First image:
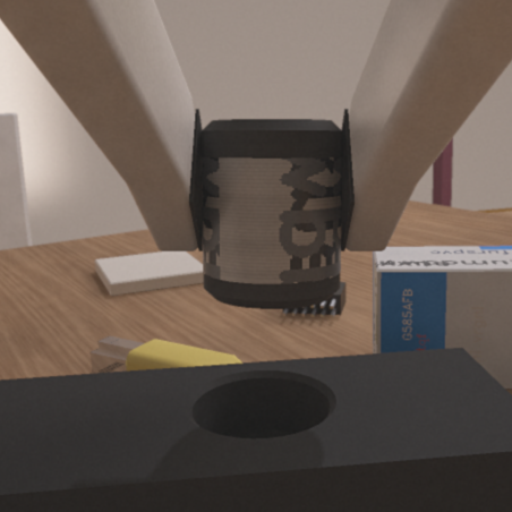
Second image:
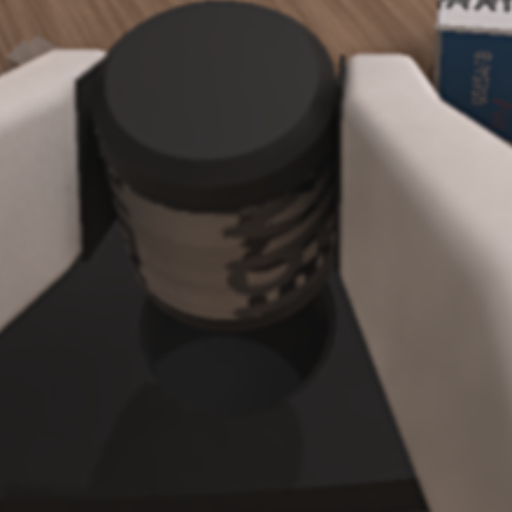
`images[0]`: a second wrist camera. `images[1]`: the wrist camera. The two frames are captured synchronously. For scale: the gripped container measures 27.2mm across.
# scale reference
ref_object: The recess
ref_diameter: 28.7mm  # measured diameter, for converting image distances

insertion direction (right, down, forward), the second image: [0.06, 0.66, 0.75]
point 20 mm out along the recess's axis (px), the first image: [257, 308]

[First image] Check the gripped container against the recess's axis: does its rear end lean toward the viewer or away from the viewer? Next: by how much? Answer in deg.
away, 4 degrees

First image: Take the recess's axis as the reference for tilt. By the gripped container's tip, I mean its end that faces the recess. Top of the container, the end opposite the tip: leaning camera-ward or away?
Away
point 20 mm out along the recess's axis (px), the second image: [214, 257]
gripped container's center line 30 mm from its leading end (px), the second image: [214, 100]
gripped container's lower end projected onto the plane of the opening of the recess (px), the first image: [275, 400]
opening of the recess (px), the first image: [260, 400]
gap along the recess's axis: 22.9 mm
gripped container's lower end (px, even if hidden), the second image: [234, 248]

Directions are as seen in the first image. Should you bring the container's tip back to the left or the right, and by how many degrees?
The right, 2°
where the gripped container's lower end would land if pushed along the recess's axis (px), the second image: [251, 322]
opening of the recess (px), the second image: [231, 320]

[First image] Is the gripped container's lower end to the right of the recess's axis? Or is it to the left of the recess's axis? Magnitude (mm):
right, 3.0 mm
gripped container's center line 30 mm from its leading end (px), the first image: [271, 143]
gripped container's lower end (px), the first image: [271, 294]
